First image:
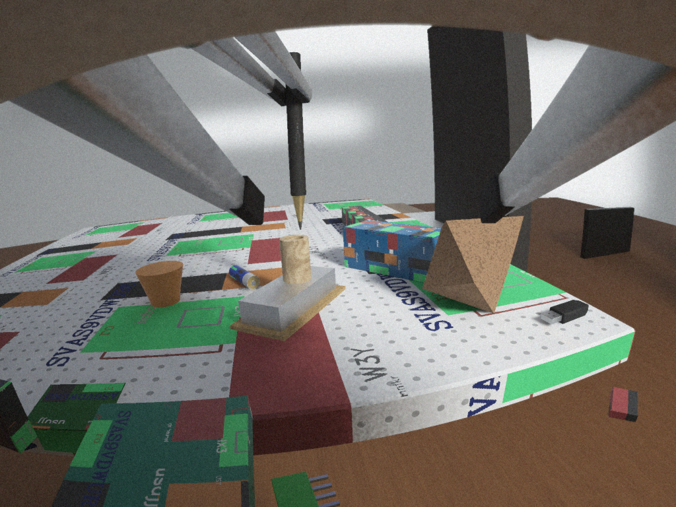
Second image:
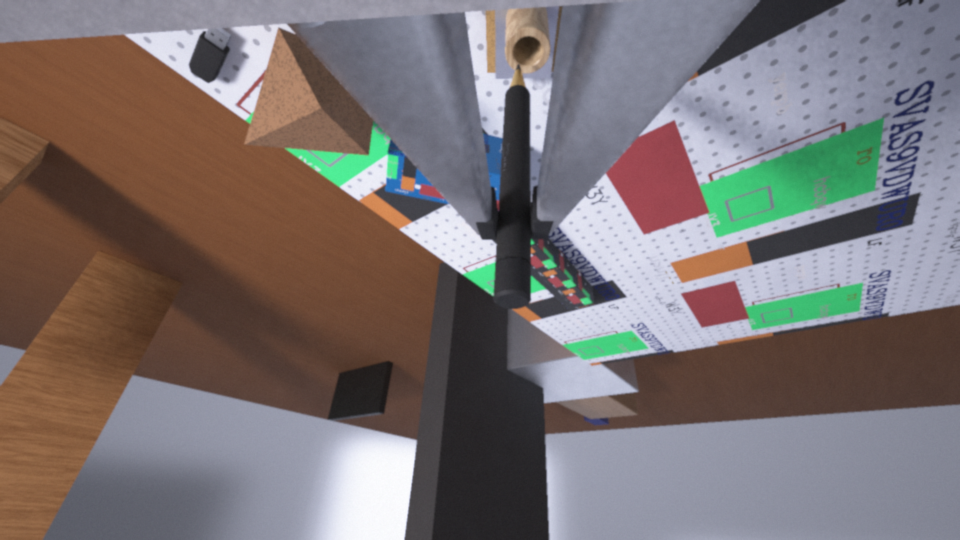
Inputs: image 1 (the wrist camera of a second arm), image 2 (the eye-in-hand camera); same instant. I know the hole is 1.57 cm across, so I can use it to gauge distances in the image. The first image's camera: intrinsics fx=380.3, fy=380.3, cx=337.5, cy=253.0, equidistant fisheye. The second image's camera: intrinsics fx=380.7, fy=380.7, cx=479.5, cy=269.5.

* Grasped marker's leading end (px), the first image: (300, 229)
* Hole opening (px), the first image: (293, 237)
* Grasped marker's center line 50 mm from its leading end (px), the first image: (297, 169)
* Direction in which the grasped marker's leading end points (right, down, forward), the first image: [0.04, 0.96, 0.28]
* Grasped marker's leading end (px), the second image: (518, 65)
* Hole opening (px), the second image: (527, 52)
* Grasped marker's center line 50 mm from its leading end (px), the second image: (516, 123)
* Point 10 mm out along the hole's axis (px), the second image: (528, 62)
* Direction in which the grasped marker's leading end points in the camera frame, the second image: [0.07, -0.84, 0.54]
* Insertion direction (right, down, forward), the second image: [0.05, -0.84, 0.54]
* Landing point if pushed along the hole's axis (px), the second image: (518, 59)
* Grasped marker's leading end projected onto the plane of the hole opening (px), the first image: (301, 236)
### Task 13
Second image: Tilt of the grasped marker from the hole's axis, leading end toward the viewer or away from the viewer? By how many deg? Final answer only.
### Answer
0°
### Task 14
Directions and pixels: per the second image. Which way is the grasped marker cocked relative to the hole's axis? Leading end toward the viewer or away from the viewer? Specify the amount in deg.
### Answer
0°
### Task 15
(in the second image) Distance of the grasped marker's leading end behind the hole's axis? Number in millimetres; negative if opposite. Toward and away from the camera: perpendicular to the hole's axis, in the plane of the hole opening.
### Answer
+3.4
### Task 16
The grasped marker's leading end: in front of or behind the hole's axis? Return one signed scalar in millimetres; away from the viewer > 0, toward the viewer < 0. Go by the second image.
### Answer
+3.4
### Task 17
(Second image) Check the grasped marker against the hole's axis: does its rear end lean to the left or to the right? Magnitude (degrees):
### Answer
Left, 1°
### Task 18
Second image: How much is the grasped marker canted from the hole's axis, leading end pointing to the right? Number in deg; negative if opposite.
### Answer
+1
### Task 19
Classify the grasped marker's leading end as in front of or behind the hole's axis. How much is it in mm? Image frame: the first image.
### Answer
Behind, 0.7 mm
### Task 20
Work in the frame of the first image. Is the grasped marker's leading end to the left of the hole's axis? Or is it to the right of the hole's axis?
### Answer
Right
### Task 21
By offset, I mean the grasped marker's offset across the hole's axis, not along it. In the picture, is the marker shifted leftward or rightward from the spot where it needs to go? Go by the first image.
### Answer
It's shifted rightward.
